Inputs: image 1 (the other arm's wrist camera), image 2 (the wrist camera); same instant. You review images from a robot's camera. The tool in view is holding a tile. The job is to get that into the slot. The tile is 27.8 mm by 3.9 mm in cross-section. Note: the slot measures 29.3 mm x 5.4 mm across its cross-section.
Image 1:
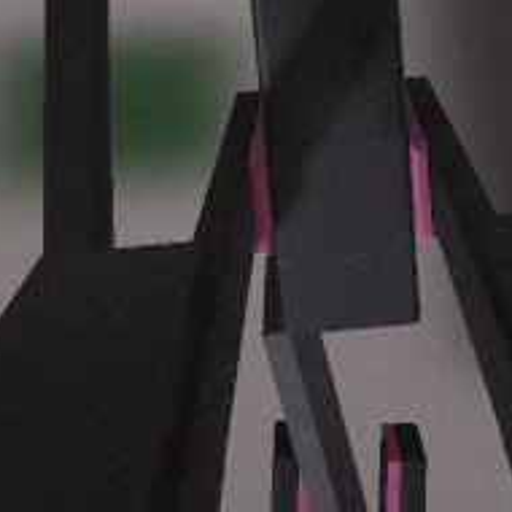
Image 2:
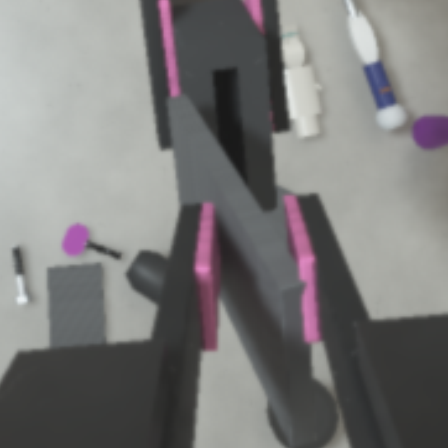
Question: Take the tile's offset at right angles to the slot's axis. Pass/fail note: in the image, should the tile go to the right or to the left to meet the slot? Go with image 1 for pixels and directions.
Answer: To the right
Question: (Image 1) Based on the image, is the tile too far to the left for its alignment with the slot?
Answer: Yes
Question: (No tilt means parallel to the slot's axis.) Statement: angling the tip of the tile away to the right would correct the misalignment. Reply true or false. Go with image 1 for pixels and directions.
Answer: true
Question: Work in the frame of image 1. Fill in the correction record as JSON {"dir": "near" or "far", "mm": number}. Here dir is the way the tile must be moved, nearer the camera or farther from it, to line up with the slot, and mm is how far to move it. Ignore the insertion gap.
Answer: {"dir": "near", "mm": 1.6}
